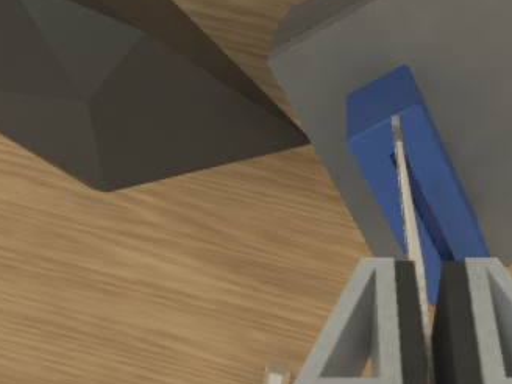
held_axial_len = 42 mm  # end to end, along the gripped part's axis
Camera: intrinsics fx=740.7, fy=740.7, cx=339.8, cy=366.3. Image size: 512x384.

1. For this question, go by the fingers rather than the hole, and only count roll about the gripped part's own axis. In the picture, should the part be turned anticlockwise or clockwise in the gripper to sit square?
clockwise

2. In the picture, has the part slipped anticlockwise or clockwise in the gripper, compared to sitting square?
anticlockwise

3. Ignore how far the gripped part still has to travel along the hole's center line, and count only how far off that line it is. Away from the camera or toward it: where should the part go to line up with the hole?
Away from it

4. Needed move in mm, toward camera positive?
-9.3 mm

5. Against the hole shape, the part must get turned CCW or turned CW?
CCW

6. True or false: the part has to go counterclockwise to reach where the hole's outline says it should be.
True.

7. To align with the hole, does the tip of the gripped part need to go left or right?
right

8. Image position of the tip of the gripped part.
(403, 192)

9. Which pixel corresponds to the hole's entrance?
(426, 215)

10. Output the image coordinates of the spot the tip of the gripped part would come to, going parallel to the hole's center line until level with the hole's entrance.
(398, 164)

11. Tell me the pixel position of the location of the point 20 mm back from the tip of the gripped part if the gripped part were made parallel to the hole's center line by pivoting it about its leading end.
(414, 257)
